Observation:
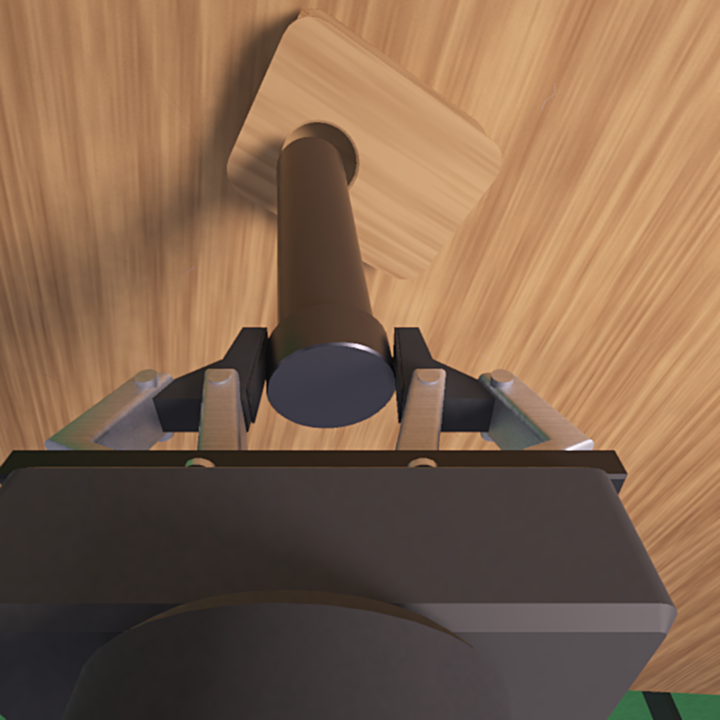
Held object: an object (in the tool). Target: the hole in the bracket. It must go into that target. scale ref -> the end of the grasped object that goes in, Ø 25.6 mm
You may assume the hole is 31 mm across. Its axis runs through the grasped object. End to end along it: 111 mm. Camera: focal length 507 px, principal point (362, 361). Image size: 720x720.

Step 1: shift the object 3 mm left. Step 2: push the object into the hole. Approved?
Not yet. That move goes the wrong way. Swing the object's tail end 6° left and 7° towards the camera, pivoting on its tip. Move the object 3 mm right. Then push it straight in.

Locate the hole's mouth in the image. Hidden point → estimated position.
(319, 163)

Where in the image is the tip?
(310, 170)

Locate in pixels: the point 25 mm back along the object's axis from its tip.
(313, 203)

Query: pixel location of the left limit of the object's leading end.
(276, 166)

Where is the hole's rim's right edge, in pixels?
(356, 169)

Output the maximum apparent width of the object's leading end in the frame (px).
67

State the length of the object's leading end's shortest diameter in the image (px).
64

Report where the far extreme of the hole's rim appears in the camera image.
(314, 199)

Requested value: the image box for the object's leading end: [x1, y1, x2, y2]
[276, 137, 343, 200]

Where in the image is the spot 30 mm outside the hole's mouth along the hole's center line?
(316, 190)

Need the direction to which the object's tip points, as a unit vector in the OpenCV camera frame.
[-0.12, -0.72, 0.68]

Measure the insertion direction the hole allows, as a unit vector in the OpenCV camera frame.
[-0.04, -0.63, 0.77]

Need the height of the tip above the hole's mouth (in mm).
15

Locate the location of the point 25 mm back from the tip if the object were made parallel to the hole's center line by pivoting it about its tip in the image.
(307, 194)

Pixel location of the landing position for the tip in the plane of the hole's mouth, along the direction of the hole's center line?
(312, 157)

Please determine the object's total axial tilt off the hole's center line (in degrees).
9
